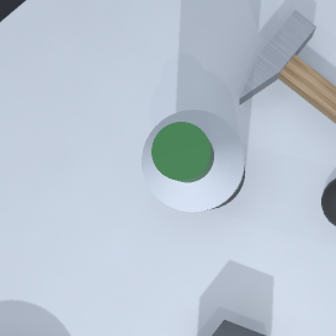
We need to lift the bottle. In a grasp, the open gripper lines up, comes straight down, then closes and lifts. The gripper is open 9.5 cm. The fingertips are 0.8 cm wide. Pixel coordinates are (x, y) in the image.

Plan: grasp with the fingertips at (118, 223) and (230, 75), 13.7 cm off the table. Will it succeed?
Yes
